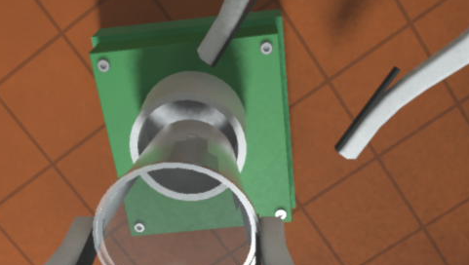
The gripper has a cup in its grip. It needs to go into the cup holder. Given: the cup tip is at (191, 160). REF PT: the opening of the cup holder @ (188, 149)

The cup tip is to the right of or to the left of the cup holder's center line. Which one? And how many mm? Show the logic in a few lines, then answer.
Tip at (191, 160), cup holder at (188, 149)
Gap along the axis ≈ 6.0 mm
Pushed straight in, it lands at (192, 154)
Its miss has a component of 5.6 px to the right
Scale that way ≈ 2.5 px/mm
Offset = 5.6 / 2.5 = 2.2 mm
So: right, 2.2 mm
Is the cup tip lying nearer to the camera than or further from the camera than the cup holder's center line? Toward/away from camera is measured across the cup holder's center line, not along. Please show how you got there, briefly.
Tip at (191, 160), cup holder at (188, 149)
Gap along the axis ≈ 6.0 mm
Pushed straight in, it lands at (192, 154)
Its miss has a component of 4.7 px further from the camera
Scale that way ≈ 2.29 px/mm
Offset = 4.7 / 2.29 = 2.1 mm
So: further
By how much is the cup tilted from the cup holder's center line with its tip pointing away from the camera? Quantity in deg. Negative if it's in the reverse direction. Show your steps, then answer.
Tip at (191, 160)
50 mm back along its center line: (180, 222)
If it were straight, that would be at (179, 222)
The difference has a component of 0.1 px nearer to the camera
At about 2.69 px/mm, that's 0.1 / 2.69 = 0.0 mm
Its back end leans asin(0.0 / 50) = 0° that way
So: 0
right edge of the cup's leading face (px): (233, 169)
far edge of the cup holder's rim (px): (179, 192)
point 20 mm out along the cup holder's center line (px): (183, 169)
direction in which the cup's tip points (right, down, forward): [-0.01, -0.49, 0.87]
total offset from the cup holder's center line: 3.0 mm
